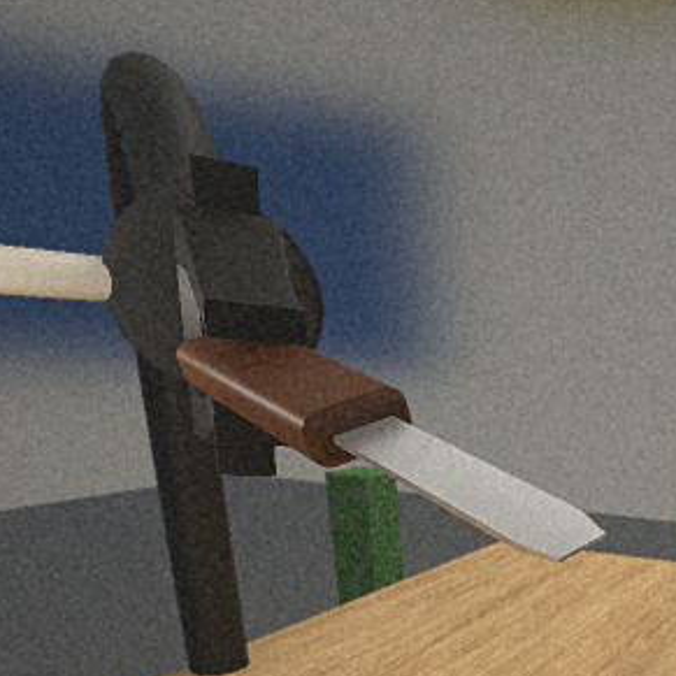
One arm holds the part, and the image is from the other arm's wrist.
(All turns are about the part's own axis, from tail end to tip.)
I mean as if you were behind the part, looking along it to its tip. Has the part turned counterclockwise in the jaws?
no
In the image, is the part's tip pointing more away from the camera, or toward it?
toward
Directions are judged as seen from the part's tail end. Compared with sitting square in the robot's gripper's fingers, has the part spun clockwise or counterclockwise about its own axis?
clockwise
